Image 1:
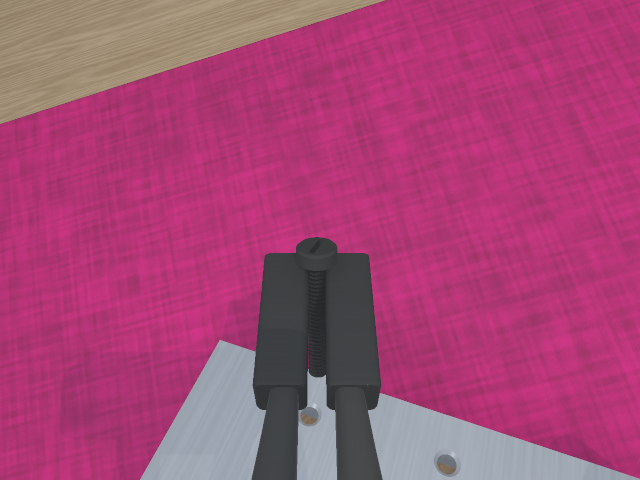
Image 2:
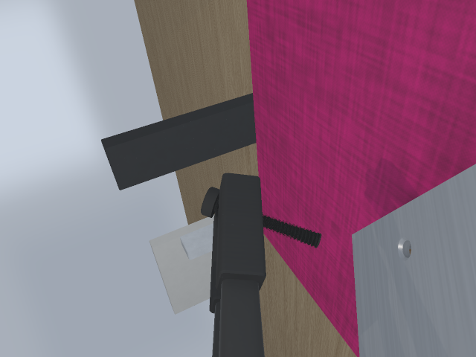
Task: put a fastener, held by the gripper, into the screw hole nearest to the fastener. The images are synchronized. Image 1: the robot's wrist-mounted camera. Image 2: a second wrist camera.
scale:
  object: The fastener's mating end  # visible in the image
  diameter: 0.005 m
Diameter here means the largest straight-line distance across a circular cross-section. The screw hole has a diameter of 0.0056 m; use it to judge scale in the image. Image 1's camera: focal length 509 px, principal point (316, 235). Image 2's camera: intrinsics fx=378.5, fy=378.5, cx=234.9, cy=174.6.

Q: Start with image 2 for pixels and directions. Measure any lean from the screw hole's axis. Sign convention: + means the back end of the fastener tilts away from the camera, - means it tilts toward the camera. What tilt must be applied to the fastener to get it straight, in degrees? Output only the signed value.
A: -11.2
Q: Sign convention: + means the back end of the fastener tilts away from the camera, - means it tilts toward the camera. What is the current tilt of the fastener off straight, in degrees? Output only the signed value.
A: +11.2
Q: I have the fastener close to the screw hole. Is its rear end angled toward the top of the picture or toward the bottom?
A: Top
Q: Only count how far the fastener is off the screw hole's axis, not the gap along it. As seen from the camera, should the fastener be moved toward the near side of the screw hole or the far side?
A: far
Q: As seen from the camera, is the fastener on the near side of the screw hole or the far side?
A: near
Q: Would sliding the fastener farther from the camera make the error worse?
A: No
